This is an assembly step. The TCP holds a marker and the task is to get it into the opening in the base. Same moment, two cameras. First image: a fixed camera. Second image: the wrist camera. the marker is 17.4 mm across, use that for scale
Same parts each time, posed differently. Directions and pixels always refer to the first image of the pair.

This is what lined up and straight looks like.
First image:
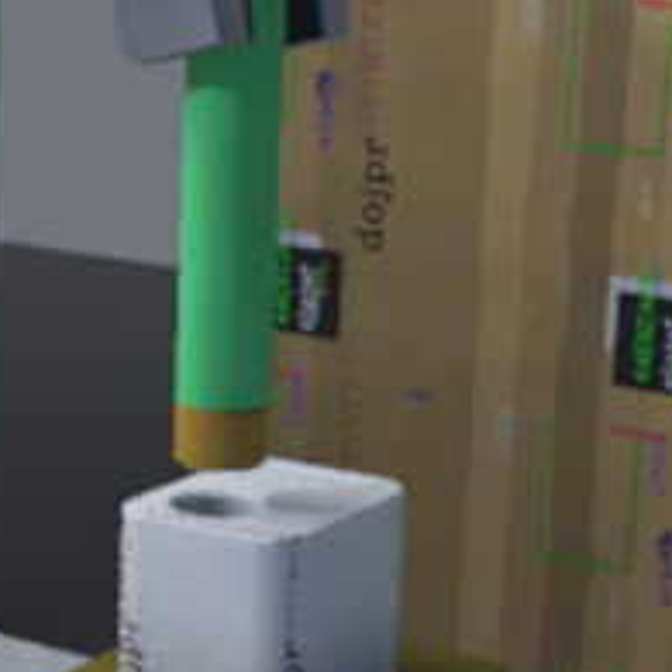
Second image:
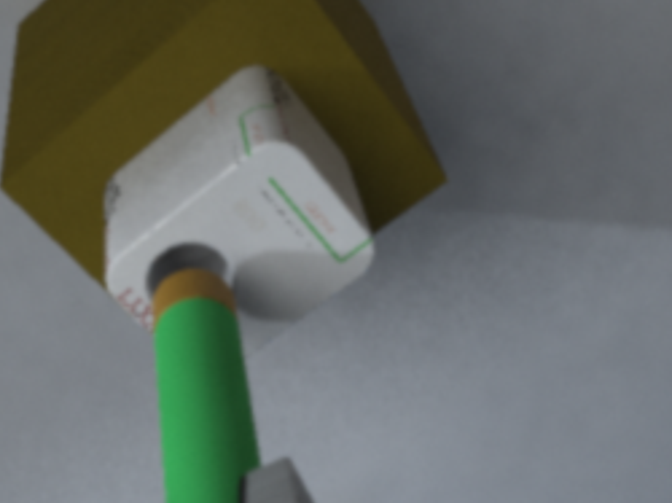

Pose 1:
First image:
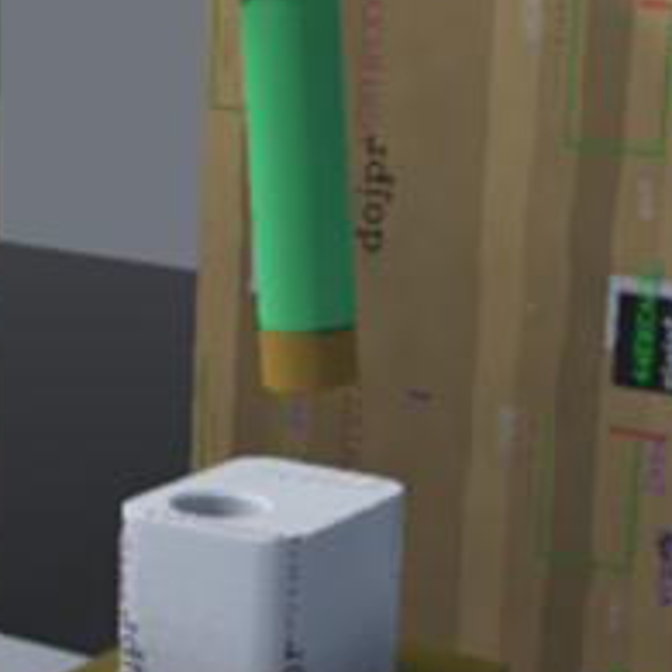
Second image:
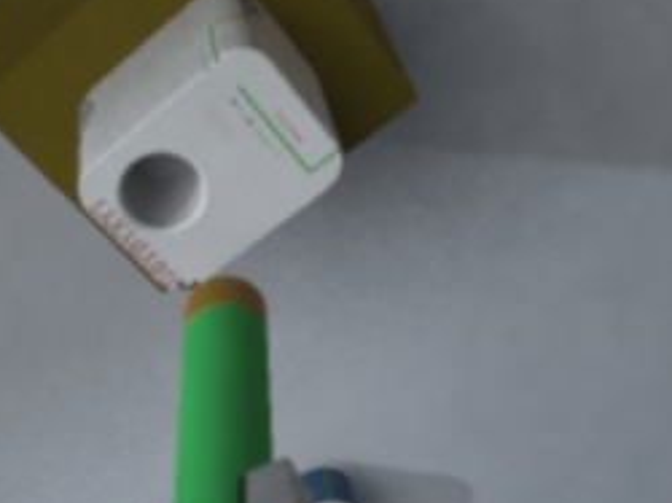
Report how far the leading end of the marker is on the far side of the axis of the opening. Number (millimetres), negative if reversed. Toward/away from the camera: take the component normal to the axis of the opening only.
-9

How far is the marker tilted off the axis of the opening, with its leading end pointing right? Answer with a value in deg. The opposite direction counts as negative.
6

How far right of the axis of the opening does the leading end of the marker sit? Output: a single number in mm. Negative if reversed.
16

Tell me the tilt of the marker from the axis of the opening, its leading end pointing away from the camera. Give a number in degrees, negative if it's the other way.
0
